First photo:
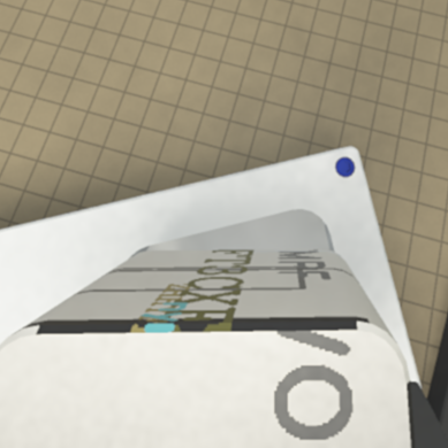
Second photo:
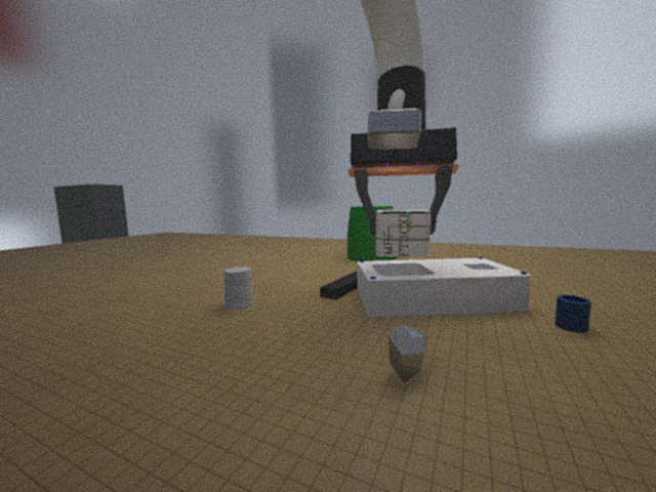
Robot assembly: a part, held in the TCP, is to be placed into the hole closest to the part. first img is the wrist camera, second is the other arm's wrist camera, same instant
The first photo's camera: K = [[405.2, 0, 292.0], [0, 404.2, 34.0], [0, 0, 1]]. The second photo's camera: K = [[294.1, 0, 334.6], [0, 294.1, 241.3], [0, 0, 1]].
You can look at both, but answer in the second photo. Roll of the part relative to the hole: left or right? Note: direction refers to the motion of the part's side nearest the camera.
left

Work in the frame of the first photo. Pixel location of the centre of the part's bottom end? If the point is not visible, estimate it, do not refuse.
[232, 386]

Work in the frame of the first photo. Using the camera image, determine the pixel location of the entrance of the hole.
[240, 348]

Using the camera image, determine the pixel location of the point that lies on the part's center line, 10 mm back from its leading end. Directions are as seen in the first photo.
[226, 413]

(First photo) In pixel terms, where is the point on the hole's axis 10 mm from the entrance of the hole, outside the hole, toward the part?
[236, 366]

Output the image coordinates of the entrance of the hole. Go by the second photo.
[401, 268]

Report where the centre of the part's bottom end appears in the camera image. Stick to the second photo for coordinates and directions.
[401, 252]

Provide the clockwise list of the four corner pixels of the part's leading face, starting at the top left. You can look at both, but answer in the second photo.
[378, 248], [423, 248], [429, 257], [376, 256]

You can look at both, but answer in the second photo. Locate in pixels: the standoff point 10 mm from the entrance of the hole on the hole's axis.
[401, 260]

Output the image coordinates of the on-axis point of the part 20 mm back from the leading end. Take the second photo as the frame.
[401, 234]

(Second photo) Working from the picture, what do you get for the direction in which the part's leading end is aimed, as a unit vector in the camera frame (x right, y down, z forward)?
[0.02, 0.99, 0.13]

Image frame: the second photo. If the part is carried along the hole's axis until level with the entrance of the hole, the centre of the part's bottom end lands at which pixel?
[401, 268]

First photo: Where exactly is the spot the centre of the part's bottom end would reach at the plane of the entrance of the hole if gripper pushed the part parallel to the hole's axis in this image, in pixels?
[240, 348]

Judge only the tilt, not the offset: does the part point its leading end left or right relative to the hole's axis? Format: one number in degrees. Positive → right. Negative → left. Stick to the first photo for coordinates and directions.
0
